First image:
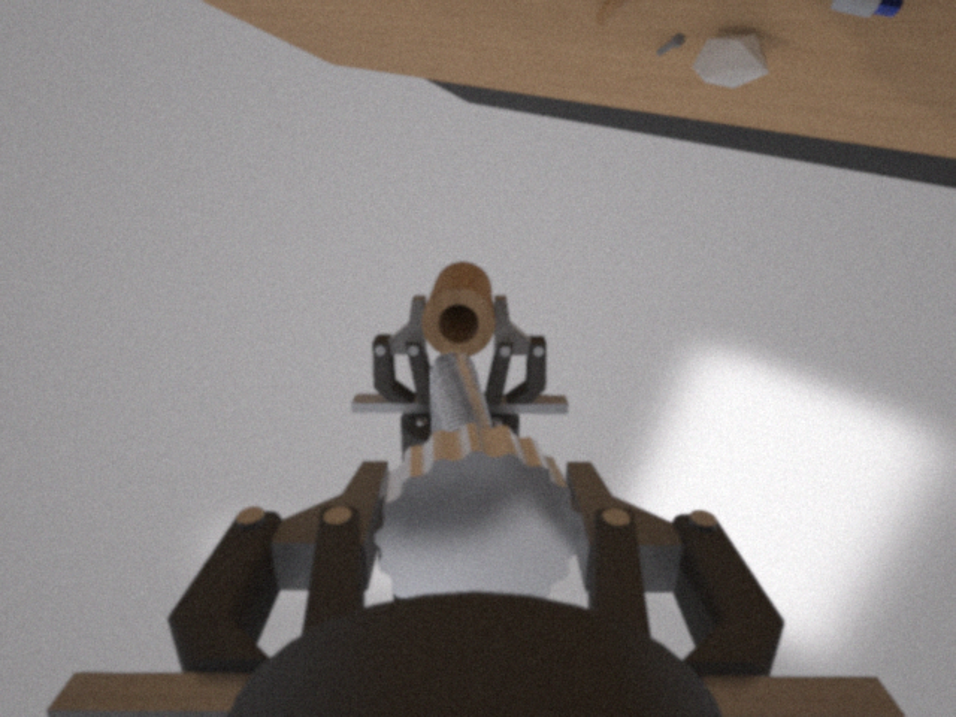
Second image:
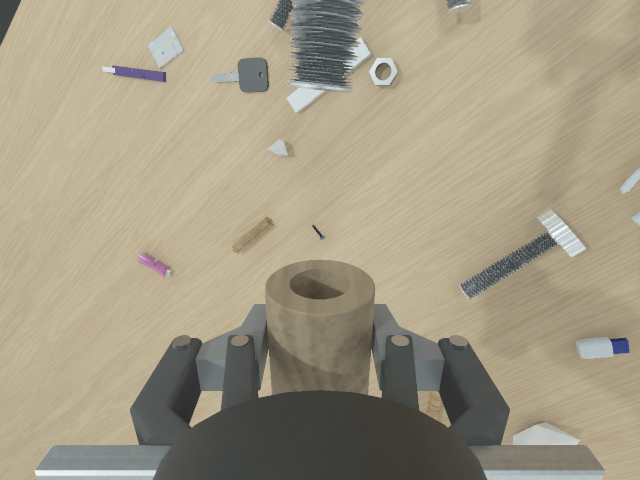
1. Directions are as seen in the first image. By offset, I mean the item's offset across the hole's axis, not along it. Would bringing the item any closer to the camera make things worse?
No
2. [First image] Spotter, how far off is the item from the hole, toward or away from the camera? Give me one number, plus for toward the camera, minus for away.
-2.5 mm
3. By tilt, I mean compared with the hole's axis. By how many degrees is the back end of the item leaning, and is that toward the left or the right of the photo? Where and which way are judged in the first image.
5.7°, toward the right.
